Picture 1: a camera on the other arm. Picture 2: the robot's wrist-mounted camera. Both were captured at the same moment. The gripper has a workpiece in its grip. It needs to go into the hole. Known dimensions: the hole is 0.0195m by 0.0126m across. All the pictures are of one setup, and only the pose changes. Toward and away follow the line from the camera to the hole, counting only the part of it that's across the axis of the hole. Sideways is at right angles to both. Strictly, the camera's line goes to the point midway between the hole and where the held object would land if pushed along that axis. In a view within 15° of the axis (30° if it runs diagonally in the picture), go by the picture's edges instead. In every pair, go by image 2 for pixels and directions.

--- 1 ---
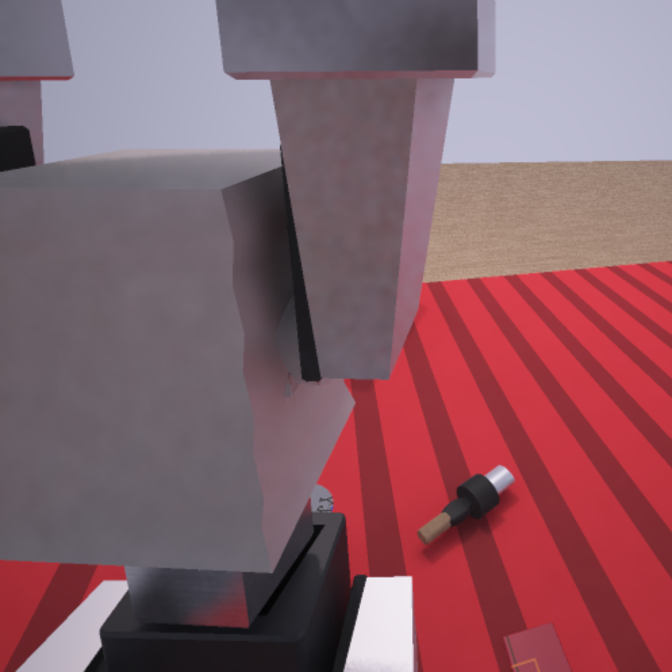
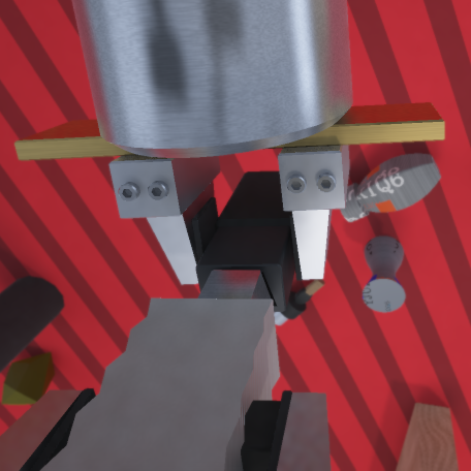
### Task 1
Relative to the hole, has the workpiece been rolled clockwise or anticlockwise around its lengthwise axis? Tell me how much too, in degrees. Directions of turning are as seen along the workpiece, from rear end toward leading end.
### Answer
clockwise, 2°
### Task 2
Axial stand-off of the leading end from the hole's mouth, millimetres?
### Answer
1.4 mm

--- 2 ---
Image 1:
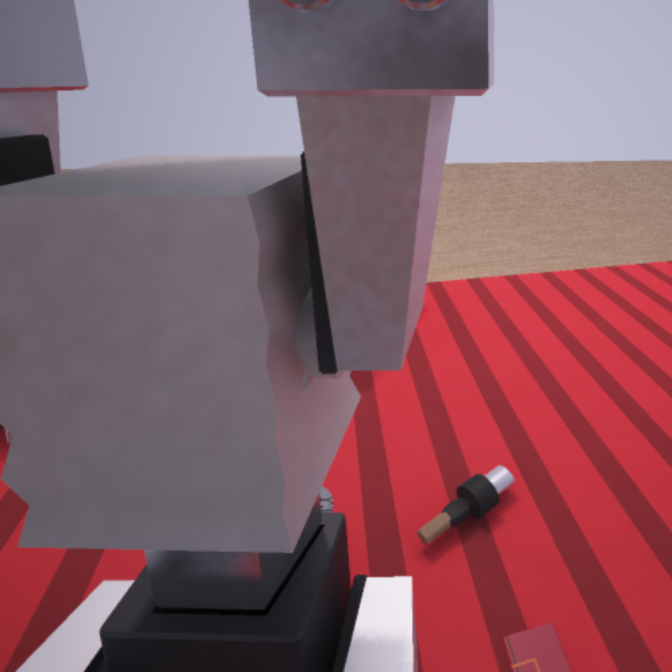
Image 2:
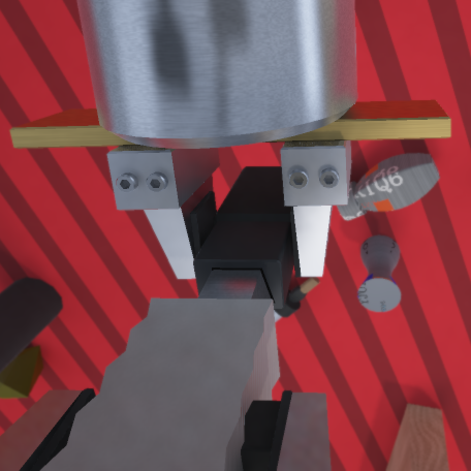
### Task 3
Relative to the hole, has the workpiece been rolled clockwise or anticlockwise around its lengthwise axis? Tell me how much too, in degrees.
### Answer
0°
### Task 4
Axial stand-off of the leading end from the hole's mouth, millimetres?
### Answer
0.1 mm

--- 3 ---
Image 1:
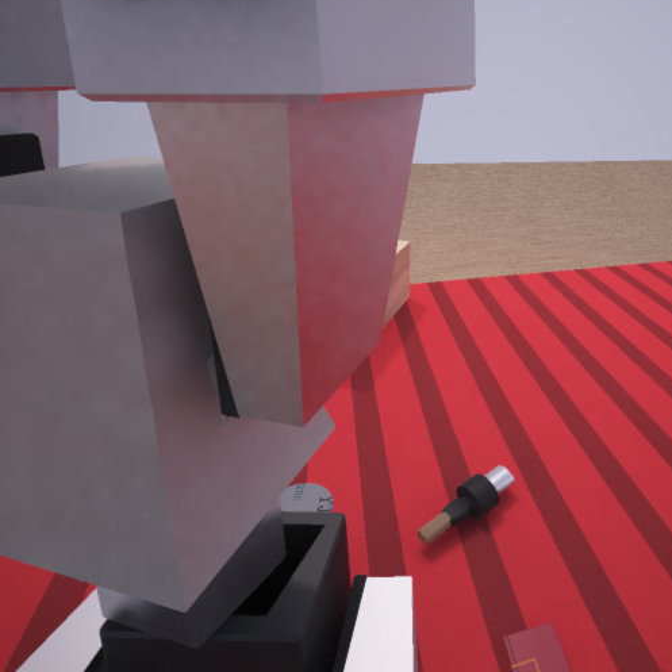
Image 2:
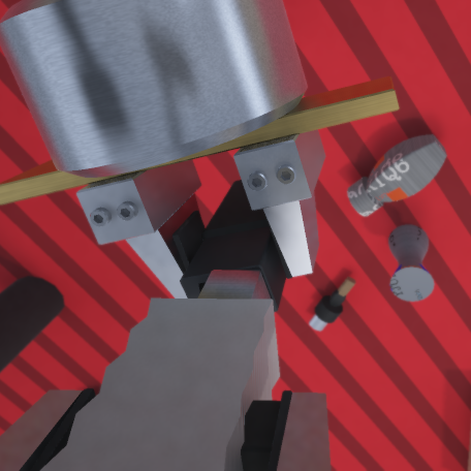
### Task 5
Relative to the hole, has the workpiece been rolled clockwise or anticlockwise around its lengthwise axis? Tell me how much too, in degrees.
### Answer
clockwise, 13°
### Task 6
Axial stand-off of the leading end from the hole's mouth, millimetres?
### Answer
0.2 mm

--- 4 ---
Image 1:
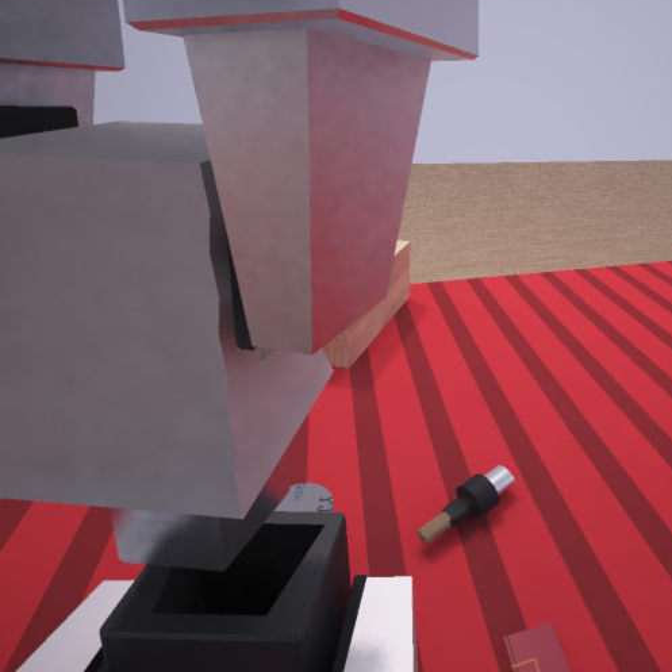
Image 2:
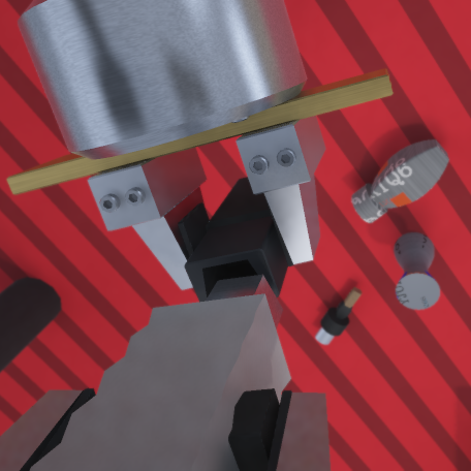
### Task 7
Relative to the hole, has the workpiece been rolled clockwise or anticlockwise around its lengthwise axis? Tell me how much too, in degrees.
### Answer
clockwise, 2°
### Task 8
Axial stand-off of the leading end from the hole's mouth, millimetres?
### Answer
3.9 mm

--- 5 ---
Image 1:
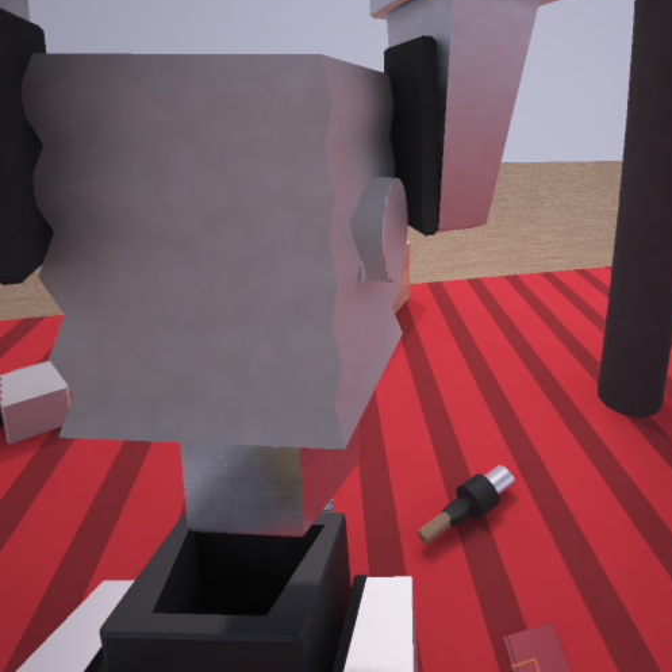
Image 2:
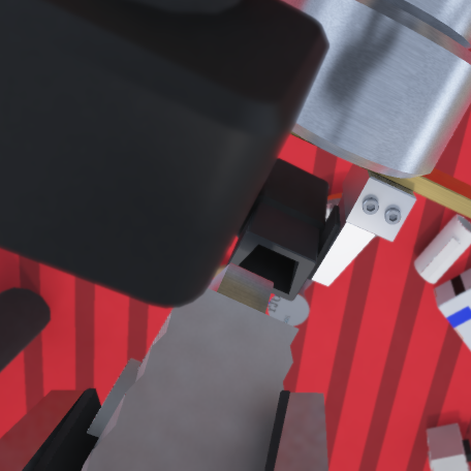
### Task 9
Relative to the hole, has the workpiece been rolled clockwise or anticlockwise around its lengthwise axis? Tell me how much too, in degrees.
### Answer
clockwise, 1°
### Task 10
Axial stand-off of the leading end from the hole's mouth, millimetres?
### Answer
11.6 mm

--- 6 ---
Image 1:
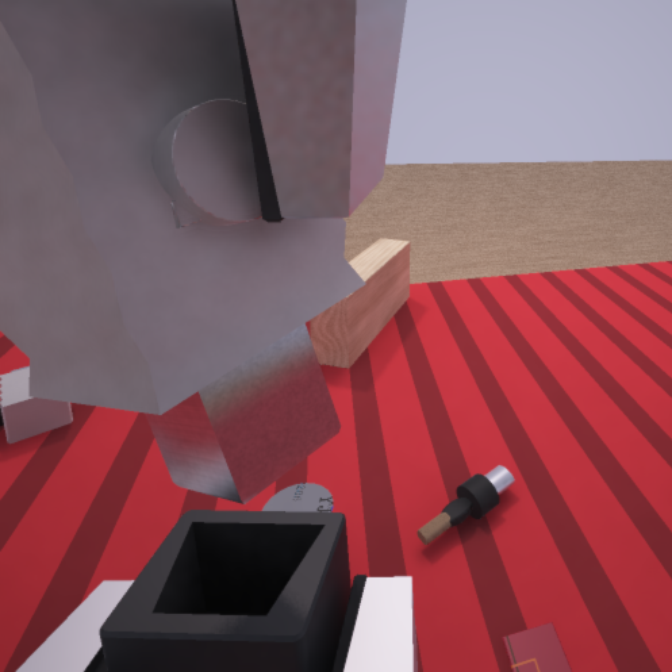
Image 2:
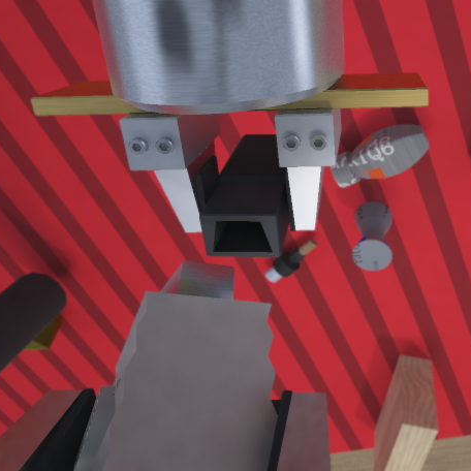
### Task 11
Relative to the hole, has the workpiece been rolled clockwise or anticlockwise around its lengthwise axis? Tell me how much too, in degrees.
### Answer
clockwise, 27°
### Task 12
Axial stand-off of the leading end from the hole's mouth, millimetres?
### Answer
17.6 mm
